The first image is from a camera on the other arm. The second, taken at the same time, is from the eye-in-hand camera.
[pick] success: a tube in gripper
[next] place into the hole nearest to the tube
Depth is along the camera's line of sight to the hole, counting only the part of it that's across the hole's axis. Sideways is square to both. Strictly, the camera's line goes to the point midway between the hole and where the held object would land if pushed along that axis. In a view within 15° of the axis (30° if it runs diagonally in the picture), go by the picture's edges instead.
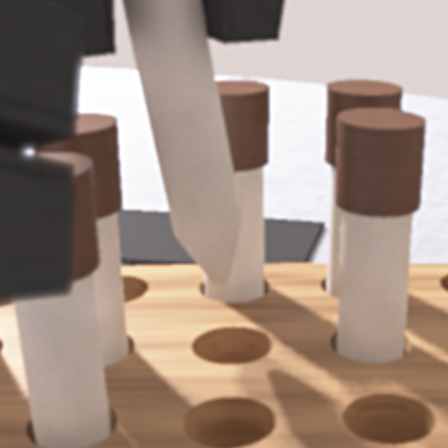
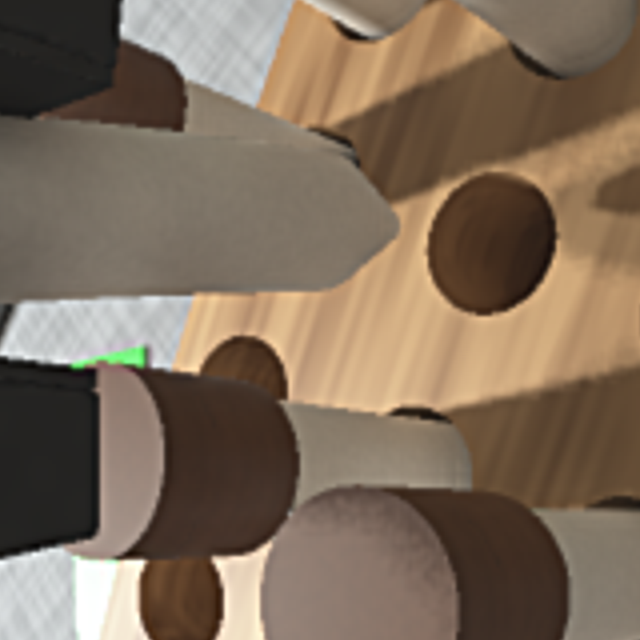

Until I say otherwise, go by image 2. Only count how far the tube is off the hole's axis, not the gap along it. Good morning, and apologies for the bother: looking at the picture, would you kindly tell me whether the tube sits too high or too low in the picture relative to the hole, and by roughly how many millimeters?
Too low, by 2.2 mm
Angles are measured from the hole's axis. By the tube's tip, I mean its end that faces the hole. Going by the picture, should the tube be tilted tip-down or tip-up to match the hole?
tip-down
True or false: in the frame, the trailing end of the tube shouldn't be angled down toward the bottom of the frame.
True
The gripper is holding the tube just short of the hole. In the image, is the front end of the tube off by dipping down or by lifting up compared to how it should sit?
up
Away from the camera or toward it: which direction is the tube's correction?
Toward the camera.
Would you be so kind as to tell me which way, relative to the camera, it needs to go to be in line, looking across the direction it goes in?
Toward the camera
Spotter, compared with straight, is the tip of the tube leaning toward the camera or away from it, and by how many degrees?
Away from the camera, 5°
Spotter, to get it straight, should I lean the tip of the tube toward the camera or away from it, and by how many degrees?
Toward the camera, 5°
